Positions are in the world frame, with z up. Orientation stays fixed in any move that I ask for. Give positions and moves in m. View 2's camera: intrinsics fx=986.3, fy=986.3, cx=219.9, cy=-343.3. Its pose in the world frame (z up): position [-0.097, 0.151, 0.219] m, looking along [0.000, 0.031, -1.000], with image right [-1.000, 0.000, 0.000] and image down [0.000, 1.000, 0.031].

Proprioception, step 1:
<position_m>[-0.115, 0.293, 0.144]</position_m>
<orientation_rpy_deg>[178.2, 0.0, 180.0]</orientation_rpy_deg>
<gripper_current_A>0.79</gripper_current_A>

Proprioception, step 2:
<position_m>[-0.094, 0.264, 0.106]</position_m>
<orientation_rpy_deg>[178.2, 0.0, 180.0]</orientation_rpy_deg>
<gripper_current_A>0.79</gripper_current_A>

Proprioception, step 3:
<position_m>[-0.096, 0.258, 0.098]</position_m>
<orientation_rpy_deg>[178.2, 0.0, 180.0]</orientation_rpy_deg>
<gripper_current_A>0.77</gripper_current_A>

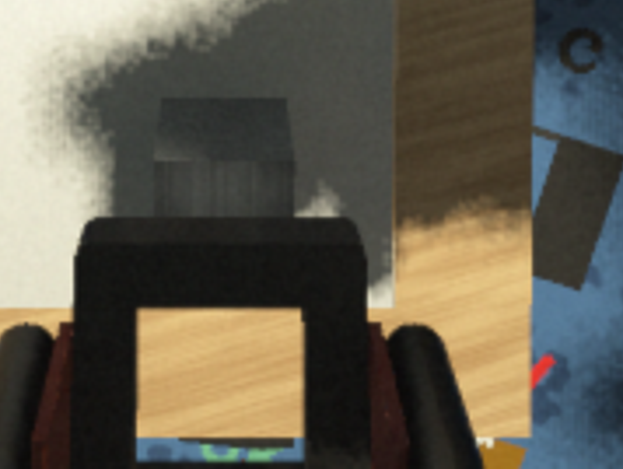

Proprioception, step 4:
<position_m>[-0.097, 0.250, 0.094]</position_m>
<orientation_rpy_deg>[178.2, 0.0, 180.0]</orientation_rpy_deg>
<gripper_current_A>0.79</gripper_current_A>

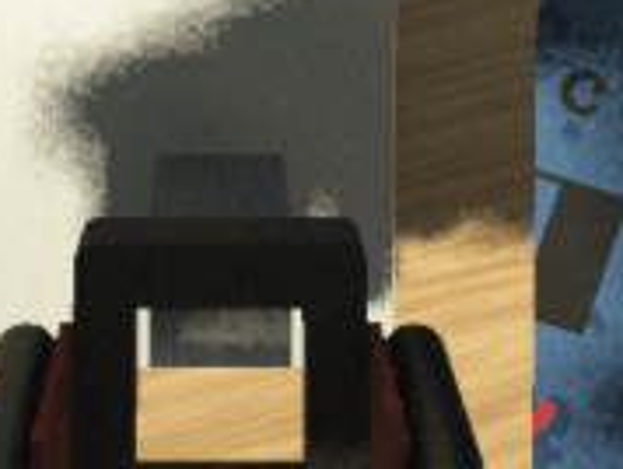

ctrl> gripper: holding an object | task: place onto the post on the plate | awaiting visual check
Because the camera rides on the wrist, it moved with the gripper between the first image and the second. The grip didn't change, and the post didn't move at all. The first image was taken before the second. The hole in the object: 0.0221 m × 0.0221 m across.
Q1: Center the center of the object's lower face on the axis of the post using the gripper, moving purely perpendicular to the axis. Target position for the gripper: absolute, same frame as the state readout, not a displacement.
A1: [-0.097, 0.250, 0.094]
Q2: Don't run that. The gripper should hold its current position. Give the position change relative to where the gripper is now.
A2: [0.000, 0.000, 0.000]
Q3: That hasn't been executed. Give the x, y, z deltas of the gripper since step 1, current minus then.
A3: [0.018, -0.043, -0.050]
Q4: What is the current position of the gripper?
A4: [-0.097, 0.250, 0.094]
